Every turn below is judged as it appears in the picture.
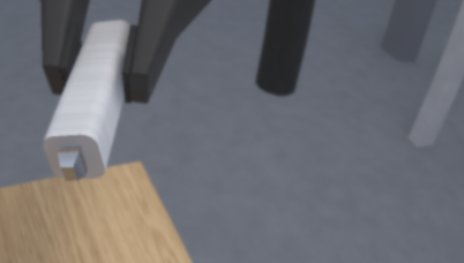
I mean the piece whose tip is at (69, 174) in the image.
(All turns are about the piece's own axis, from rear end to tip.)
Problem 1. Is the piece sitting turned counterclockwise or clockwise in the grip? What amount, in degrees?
11.8° counterclockwise

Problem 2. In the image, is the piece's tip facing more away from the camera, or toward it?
toward
